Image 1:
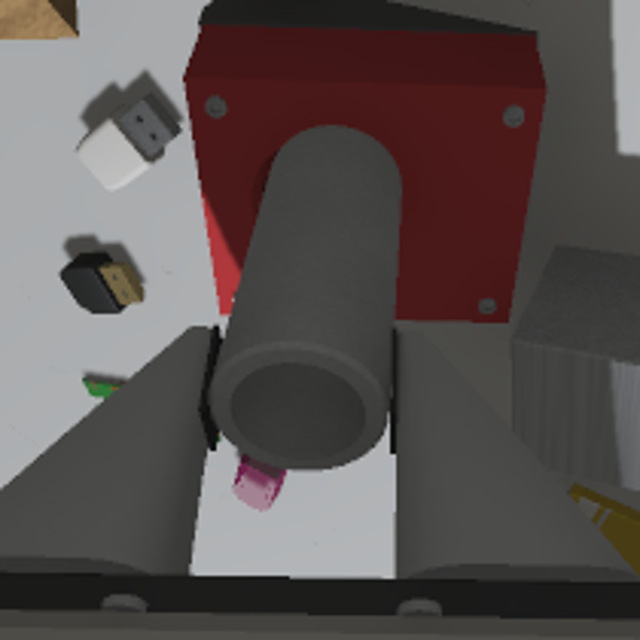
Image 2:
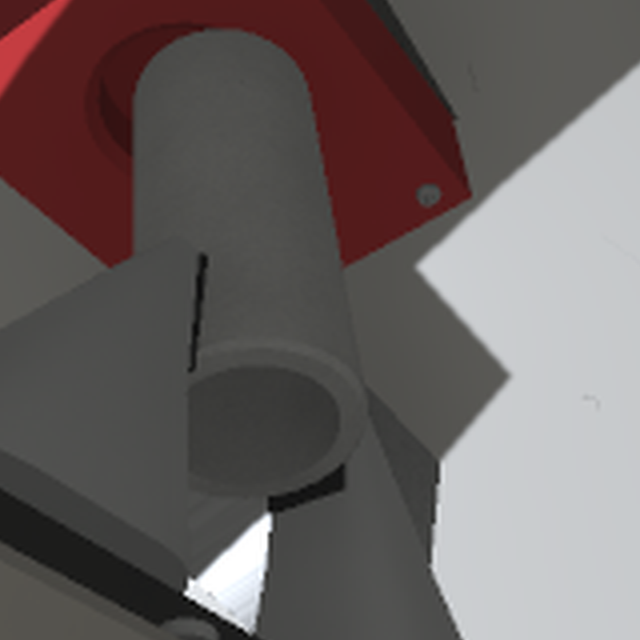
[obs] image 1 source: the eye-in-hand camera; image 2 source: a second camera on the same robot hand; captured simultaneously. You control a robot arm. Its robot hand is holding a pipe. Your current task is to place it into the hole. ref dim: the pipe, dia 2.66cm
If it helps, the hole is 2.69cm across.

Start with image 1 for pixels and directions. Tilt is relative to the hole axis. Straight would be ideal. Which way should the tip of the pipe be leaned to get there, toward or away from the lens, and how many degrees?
Toward the lens, 3°

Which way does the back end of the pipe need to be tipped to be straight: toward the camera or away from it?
The back end needs to be tipped away from the camera.

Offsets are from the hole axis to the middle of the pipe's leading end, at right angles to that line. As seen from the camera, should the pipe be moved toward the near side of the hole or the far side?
far

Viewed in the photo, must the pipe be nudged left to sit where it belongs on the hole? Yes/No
Yes

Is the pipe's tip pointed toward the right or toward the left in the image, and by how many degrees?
Toward the right, 2°

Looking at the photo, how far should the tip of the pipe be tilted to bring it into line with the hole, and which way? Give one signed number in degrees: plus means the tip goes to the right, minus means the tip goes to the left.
-2°

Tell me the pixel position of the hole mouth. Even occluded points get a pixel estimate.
(326, 205)

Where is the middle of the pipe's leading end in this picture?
(335, 187)

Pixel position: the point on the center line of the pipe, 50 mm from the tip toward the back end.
(309, 347)

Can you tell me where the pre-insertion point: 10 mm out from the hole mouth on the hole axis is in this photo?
(323, 234)

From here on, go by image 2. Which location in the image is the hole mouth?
(188, 113)

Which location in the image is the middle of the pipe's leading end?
(223, 110)

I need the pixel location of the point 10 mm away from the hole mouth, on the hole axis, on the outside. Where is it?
(188, 154)

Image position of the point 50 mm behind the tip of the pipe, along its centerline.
(244, 335)

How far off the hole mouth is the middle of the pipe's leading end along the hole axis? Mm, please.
1.0 mm

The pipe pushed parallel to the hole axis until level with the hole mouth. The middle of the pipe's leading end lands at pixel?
(223, 106)

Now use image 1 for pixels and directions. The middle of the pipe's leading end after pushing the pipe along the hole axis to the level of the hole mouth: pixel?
(336, 184)
